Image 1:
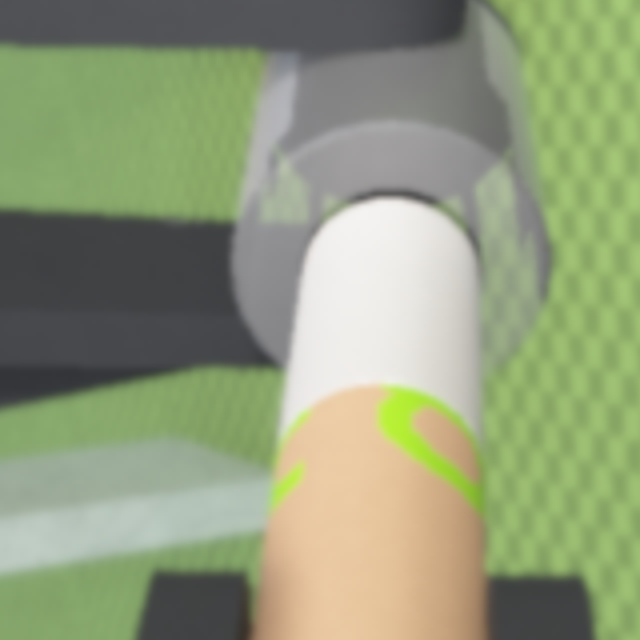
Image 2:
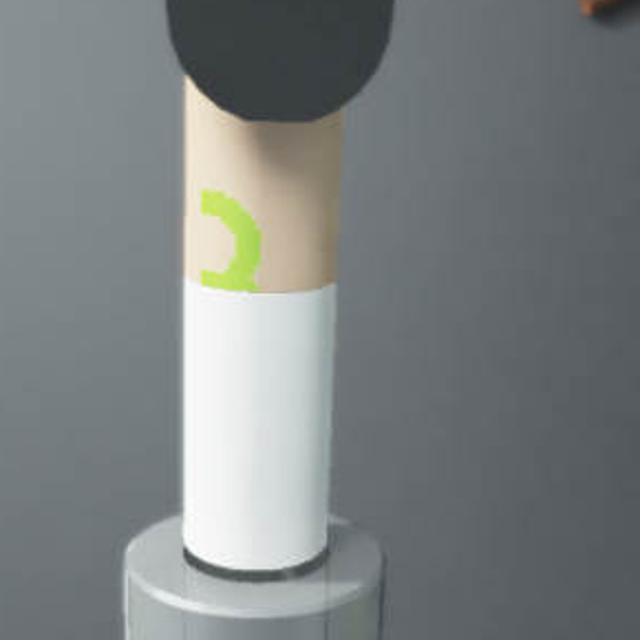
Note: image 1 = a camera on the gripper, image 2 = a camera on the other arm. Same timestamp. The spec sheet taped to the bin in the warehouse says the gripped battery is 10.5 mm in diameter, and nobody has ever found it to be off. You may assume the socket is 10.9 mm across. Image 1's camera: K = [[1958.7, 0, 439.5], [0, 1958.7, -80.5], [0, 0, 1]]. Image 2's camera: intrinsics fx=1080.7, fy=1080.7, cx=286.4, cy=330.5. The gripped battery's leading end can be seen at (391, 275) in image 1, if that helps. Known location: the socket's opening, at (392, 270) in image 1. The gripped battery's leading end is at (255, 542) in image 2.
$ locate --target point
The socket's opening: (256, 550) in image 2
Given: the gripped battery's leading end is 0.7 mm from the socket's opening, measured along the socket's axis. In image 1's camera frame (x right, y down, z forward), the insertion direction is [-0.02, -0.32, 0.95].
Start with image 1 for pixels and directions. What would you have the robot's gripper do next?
It's lined up and straight, so guide it straight in.
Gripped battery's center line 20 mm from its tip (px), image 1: (380, 472)
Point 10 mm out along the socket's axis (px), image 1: (391, 358)
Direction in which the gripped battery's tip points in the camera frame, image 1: [0.01, -0.32, 0.95]
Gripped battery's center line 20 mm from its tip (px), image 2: (261, 277)
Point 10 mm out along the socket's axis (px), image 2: (258, 421)
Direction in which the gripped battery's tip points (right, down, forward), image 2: [-0.03, 0.97, 0.24]
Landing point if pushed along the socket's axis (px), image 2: (255, 550)
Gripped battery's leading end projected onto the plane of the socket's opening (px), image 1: (391, 269)
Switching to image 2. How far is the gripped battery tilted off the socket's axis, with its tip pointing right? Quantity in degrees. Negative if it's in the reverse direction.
0
